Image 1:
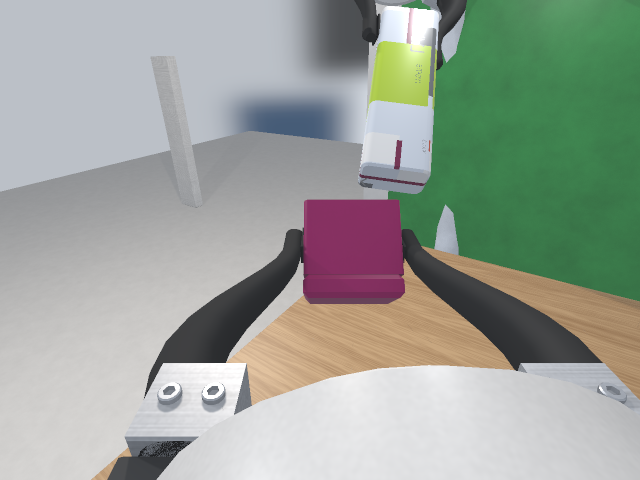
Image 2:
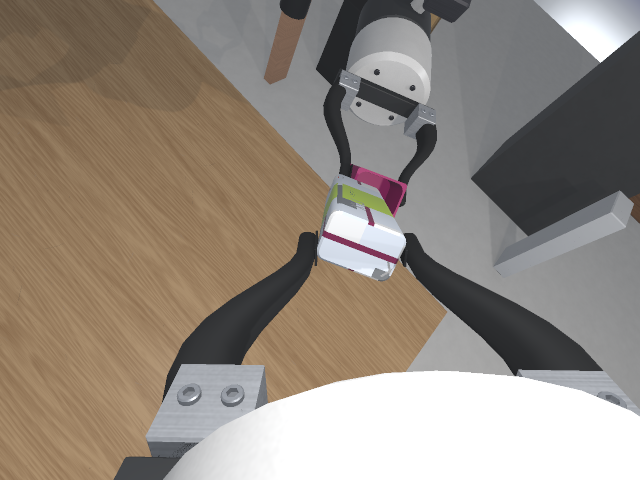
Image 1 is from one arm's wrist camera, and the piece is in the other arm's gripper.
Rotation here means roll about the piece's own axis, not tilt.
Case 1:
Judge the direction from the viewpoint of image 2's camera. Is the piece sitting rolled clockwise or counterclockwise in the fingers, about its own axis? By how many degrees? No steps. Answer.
clockwise, 20.6°
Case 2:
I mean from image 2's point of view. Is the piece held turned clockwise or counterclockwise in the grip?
clockwise
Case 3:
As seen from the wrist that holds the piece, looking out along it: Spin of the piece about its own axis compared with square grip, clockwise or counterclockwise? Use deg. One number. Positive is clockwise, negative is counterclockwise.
20.6
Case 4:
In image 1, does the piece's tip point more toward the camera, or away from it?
toward
